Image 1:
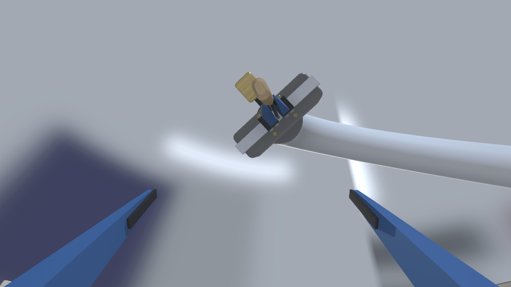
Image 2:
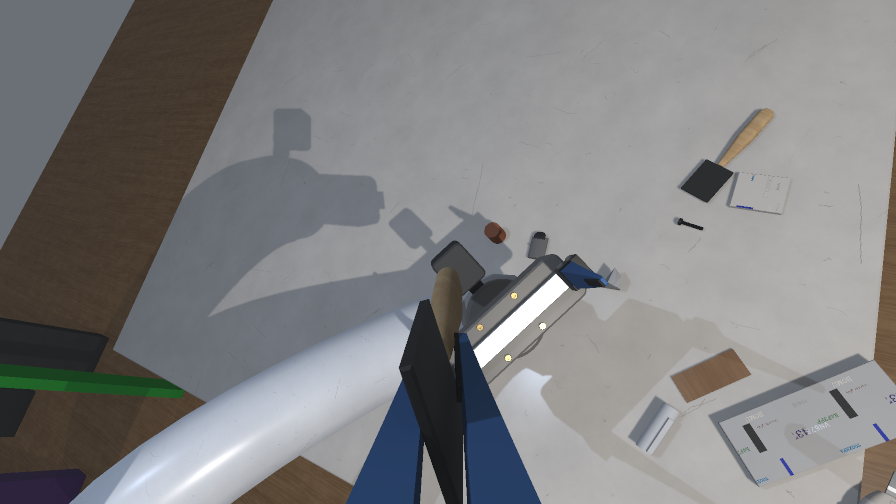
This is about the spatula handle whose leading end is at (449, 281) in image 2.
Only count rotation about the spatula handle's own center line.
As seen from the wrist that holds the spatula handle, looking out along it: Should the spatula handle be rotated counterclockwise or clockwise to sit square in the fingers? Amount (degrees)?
17.3° clockwise
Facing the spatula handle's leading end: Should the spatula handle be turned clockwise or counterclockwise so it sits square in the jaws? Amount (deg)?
17.3° counterclockwise
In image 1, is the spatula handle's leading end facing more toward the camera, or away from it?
Toward
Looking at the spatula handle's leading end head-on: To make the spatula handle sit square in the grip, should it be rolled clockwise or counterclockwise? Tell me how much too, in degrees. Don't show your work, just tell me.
17.3° counterclockwise
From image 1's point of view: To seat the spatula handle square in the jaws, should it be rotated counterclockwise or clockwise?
Counterclockwise
